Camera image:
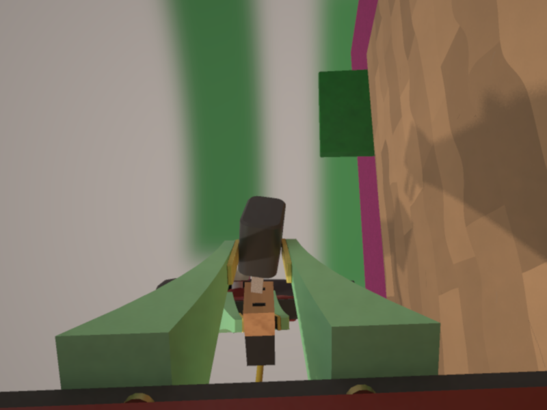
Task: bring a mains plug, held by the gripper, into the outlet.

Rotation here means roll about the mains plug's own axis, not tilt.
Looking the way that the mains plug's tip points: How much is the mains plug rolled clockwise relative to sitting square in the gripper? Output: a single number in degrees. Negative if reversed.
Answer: 8.8
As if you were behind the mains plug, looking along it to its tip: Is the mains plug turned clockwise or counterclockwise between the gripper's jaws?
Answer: clockwise
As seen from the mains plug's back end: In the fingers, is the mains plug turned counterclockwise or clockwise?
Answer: clockwise
